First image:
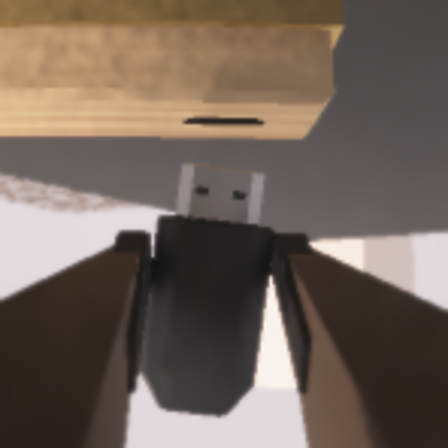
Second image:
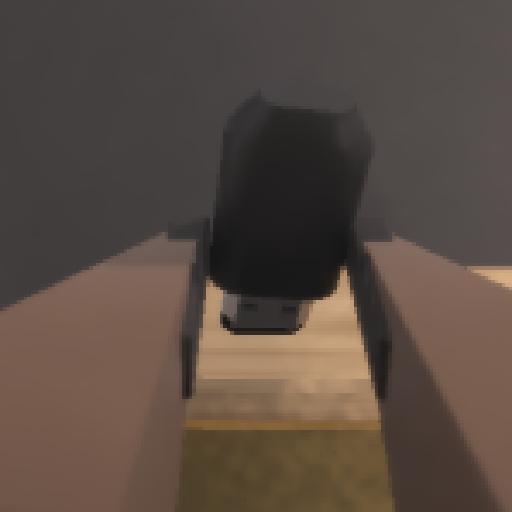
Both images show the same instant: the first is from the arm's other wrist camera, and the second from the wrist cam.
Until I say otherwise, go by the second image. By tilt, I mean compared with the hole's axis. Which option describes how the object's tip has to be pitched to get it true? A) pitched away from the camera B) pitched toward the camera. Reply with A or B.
A

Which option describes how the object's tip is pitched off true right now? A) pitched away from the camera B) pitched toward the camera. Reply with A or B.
B

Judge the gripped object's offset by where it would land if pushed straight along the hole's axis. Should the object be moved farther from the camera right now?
Yes

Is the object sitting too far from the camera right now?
No

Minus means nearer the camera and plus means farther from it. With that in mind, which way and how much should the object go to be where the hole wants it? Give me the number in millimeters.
+4.8 mm

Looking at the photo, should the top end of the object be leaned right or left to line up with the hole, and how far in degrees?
Left, 6.1°

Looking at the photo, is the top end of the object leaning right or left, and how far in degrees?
Right, 6.1°

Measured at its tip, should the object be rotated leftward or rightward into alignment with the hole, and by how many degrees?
Rightward, 6.1°
